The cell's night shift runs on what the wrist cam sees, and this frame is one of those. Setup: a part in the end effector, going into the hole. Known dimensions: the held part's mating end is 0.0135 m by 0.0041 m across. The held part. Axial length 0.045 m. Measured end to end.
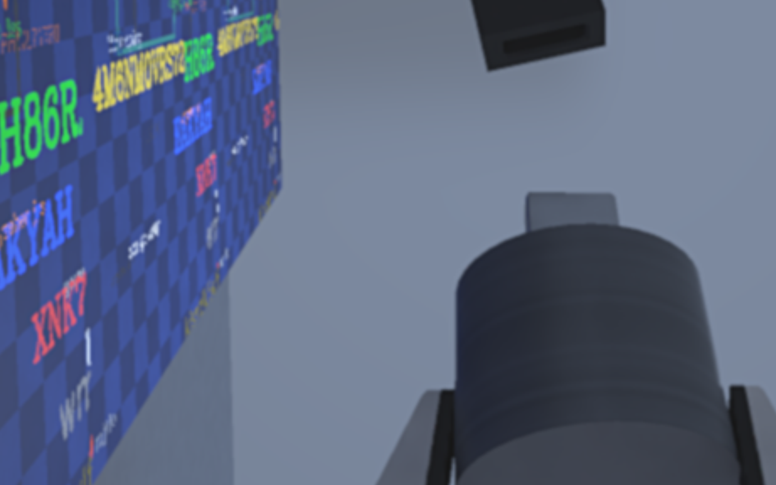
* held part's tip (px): (569, 201)
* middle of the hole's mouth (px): (545, 41)
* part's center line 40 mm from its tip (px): (595, 449)
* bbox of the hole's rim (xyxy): [502, 25, 586, 57]
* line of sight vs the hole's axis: 58°
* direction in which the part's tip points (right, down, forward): [-0.08, -0.63, 0.77]
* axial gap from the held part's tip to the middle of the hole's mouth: 27 mm
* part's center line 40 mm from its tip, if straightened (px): (641, 476)
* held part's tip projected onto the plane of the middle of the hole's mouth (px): (530, 51)
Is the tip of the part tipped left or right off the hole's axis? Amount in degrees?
right, 6°
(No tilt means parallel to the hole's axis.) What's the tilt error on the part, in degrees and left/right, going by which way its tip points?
6° right
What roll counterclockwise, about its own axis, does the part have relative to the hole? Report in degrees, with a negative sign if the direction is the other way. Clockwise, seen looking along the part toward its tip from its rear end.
-11
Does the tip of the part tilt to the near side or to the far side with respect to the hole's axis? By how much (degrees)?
far side, 18°
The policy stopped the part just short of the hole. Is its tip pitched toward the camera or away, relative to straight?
Its tip is pitched away from the camera.
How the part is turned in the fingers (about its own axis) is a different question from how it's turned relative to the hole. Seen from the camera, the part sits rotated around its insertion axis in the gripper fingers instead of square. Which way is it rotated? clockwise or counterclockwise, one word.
clockwise
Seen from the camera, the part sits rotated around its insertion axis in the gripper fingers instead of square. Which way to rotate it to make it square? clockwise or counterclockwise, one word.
counterclockwise
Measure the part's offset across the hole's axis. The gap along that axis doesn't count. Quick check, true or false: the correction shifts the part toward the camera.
True
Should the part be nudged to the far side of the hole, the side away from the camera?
No
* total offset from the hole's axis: 3 mm
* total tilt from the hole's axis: 19°
